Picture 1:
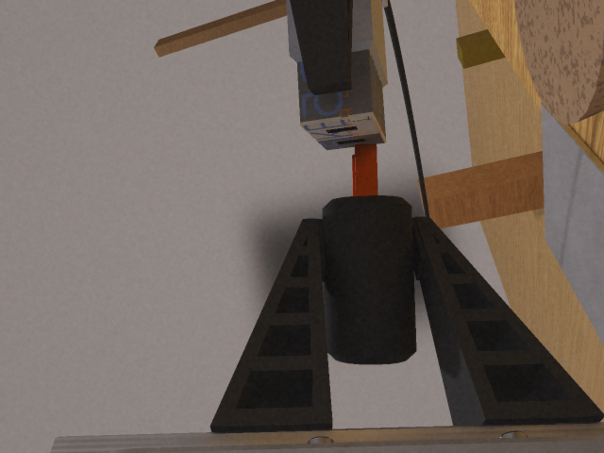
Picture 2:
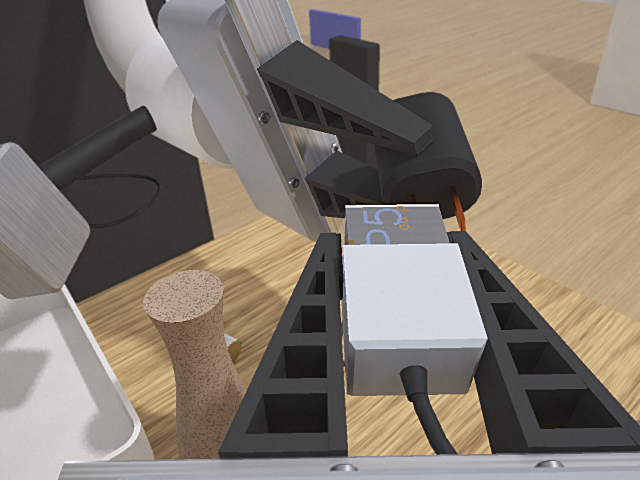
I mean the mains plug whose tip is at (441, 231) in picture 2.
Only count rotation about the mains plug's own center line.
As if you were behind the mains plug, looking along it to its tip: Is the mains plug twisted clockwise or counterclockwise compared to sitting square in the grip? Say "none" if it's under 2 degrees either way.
counterclockwise

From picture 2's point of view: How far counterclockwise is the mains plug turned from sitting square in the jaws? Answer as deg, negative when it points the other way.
-3

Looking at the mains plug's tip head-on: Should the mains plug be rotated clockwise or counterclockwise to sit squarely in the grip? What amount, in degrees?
counterclockwise, 3 degrees
